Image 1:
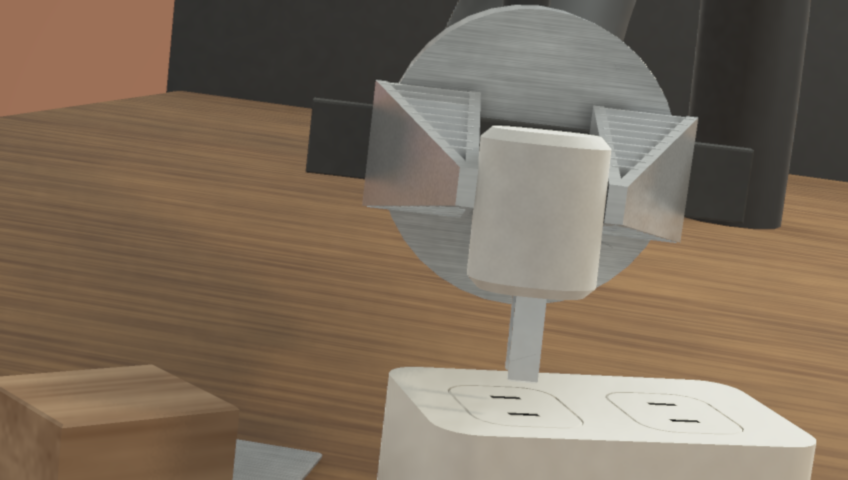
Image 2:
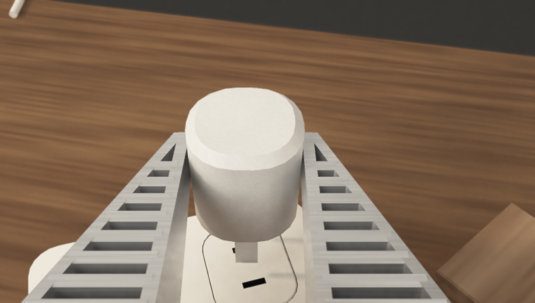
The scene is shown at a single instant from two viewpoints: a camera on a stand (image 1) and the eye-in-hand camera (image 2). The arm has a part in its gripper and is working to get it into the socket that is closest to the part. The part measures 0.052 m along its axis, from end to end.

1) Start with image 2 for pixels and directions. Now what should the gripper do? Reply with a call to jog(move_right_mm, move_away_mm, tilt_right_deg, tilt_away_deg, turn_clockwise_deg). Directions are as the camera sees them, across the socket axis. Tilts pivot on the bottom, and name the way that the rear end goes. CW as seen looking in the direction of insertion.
jog(0.1, -3.2, -1, 4, -16)
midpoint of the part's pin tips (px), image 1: [520, 376]
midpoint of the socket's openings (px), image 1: [514, 405]
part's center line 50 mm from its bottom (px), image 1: [545, 142]
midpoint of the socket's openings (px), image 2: [248, 265]
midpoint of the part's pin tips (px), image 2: [247, 242]
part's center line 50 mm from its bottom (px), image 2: [245, 126]
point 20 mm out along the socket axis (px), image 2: [247, 225]
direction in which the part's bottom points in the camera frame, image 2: [-0.02, 0.65, 0.76]
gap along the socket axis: 7 mm
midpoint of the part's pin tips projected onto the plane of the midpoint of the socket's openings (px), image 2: [247, 256]
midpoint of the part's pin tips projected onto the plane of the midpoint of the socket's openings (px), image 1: [516, 409]
